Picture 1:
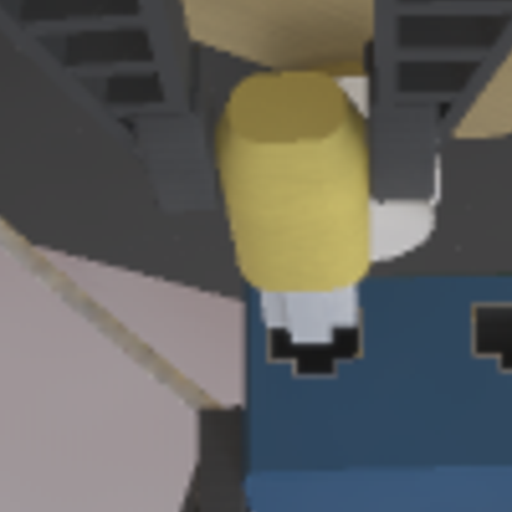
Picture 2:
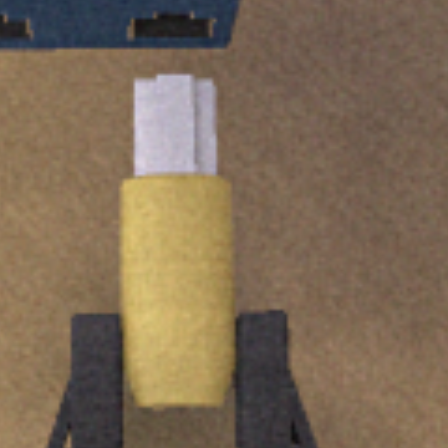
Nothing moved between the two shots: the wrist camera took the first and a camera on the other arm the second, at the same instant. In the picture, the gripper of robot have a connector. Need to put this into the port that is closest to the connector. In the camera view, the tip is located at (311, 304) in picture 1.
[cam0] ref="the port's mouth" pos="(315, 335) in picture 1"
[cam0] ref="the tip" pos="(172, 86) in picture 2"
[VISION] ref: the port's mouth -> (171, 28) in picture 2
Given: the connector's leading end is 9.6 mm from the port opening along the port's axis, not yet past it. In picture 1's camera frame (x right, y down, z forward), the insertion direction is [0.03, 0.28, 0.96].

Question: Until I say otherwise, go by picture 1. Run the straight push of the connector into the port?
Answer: Yes. It's lined up and straight, so push it straight in.
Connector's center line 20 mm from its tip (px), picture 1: (302, 231)
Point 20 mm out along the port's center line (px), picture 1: (306, 268)
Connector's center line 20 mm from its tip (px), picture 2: (176, 216)
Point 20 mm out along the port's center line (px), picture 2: (174, 153)
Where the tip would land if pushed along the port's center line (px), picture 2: (171, 28)
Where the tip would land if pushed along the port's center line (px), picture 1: (315, 335)
